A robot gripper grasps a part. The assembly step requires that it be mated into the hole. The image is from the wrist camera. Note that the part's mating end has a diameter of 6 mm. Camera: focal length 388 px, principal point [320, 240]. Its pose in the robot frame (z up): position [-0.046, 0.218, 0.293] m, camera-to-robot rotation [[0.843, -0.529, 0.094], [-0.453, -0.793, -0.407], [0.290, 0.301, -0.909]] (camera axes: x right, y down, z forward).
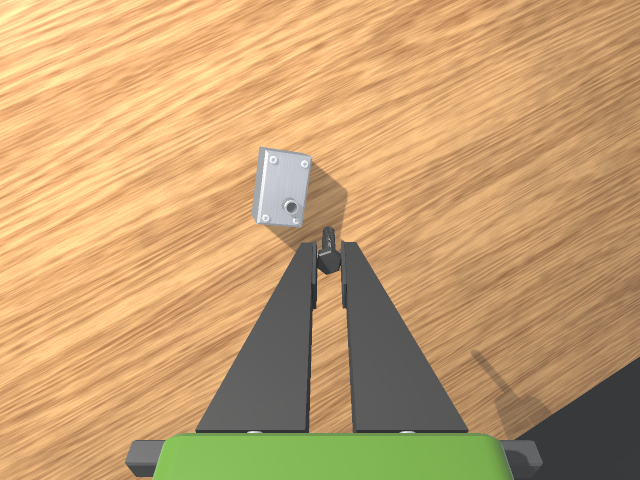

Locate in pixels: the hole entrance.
[291, 207]
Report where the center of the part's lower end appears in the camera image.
[328, 231]
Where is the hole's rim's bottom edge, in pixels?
[292, 212]
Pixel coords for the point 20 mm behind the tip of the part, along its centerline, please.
[328, 246]
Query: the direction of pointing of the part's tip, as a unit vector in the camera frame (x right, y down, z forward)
[0.02, -0.33, 0.94]
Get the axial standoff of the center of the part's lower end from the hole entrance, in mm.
81
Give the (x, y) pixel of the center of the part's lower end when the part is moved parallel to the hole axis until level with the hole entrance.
[291, 198]
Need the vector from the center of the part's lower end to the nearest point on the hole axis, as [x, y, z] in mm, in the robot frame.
[-3.0, -5.9, 0.0]
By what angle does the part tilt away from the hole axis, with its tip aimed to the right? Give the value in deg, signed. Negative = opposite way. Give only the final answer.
+18
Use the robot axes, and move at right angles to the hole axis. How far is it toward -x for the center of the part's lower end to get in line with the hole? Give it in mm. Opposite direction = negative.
+3
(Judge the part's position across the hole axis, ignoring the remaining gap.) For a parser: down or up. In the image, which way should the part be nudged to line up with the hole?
down
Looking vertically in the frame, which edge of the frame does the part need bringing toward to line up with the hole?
The bottom edge
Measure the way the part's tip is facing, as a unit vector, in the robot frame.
[0.28, -0.13, -0.95]
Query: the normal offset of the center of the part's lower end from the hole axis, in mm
7
